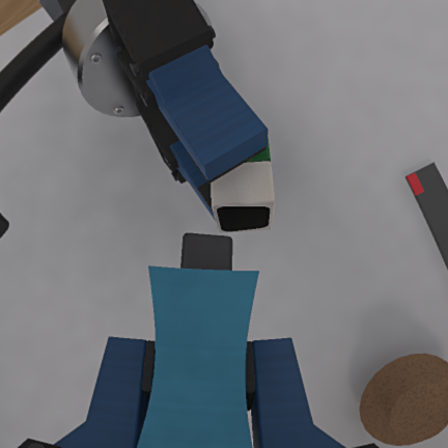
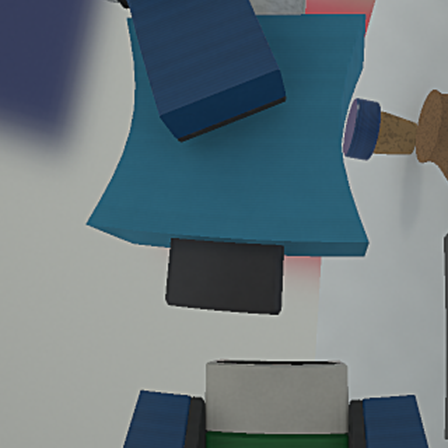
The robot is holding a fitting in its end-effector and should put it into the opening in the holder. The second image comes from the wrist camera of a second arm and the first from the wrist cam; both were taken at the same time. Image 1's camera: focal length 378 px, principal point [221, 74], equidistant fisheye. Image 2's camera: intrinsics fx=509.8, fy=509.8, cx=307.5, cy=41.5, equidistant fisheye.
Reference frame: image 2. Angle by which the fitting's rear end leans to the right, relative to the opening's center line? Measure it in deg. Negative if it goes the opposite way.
+2.0
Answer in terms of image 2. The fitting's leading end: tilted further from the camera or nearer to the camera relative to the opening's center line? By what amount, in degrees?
Further, 3.4°
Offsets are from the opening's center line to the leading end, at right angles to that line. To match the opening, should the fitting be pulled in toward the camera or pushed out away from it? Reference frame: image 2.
Pushed out
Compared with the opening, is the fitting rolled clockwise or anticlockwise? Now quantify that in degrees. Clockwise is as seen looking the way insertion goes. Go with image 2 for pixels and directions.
Clockwise, 4.7°
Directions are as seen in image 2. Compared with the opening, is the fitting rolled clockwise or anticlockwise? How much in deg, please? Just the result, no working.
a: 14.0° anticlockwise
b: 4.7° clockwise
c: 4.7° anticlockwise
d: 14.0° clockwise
b
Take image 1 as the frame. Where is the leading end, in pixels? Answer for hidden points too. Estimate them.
[208, 242]
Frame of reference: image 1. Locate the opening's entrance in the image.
[244, 219]
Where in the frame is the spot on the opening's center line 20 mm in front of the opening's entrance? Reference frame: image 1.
[247, 279]
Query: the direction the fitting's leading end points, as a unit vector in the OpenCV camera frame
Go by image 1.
[0.03, -0.77, 0.64]
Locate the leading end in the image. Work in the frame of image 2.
[227, 311]
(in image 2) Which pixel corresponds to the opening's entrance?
[278, 362]
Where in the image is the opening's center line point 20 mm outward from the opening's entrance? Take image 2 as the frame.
[278, 269]
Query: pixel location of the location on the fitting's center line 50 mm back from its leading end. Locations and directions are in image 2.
[246, 73]
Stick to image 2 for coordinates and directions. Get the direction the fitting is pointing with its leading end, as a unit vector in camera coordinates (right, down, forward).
[-0.03, 0.86, -0.50]
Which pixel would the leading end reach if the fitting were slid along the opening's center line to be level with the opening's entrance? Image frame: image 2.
[226, 363]
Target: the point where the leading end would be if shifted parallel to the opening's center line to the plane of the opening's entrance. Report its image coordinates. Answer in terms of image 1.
[208, 210]
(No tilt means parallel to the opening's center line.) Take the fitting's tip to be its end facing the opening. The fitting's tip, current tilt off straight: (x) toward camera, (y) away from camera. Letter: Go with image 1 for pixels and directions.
x
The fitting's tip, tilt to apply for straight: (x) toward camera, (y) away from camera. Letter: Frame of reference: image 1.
y
